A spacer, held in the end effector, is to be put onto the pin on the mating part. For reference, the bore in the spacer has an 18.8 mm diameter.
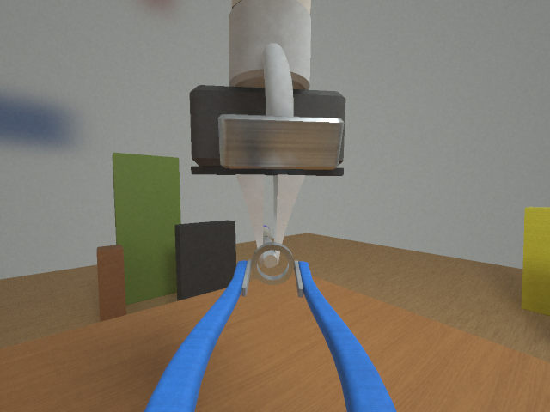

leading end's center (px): (272, 261)
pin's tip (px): (270, 261)
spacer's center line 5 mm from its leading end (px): (272, 265)
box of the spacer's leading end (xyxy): [252, 242, 293, 280]
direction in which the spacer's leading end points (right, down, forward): [0.00, -0.17, 0.99]
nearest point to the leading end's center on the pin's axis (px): (274, 277)
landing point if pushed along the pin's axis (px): (269, 248)

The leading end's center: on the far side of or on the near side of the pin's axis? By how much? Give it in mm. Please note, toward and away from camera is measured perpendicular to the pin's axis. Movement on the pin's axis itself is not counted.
10.0 mm to the near side

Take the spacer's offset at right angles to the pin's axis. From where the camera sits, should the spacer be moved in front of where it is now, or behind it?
behind
